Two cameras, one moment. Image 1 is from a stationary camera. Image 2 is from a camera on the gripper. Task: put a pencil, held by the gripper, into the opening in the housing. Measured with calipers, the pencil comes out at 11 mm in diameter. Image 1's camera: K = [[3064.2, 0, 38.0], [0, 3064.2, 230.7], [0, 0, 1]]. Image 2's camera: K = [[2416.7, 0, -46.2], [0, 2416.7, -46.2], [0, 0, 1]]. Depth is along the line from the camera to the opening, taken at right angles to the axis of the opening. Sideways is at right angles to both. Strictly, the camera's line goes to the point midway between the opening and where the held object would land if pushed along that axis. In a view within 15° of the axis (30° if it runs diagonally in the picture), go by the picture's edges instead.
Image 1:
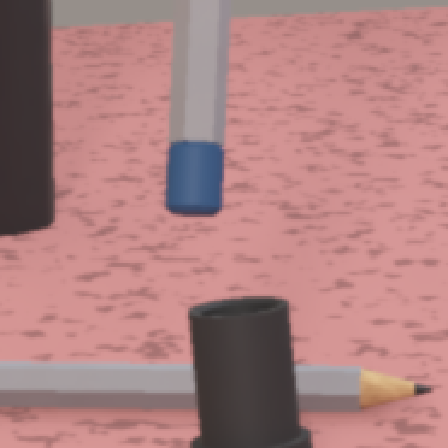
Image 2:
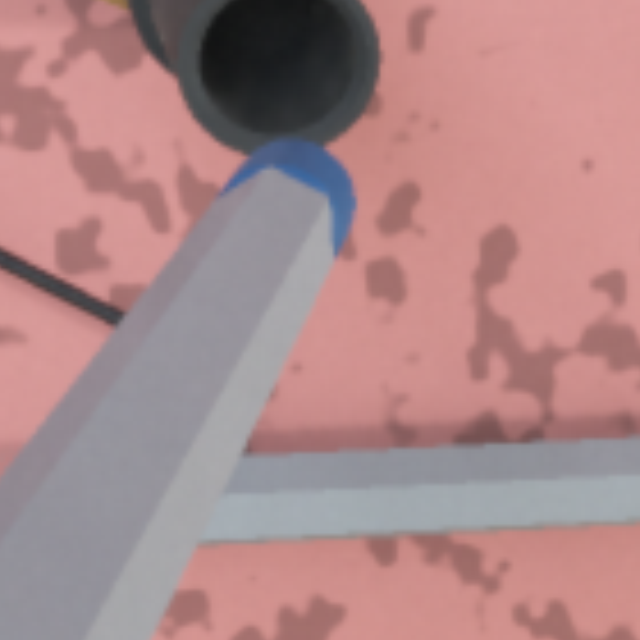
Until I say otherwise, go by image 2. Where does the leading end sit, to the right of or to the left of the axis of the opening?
Left
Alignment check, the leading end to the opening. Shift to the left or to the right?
Right
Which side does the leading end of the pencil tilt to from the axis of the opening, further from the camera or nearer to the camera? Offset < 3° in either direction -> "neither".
Further
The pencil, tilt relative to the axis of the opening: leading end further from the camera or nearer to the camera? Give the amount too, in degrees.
Further, 15°
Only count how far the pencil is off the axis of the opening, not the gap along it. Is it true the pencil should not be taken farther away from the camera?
Yes
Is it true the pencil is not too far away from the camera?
No
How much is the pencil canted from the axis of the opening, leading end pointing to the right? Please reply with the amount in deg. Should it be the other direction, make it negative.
+11
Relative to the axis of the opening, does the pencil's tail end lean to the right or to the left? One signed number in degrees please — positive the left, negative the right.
+11
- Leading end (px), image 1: (193, 213)
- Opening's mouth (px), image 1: (238, 306)
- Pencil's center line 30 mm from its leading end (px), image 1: (200, 58)
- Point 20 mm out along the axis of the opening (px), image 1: (228, 203)
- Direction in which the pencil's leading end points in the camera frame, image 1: [-0.05, 0.99, -0.12]
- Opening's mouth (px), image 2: (278, 62)
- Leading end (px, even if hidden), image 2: (294, 198)
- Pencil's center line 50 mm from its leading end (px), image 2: (202, 346)
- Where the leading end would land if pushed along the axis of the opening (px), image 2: (263, 131)
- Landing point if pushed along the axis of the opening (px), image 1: (202, 308)
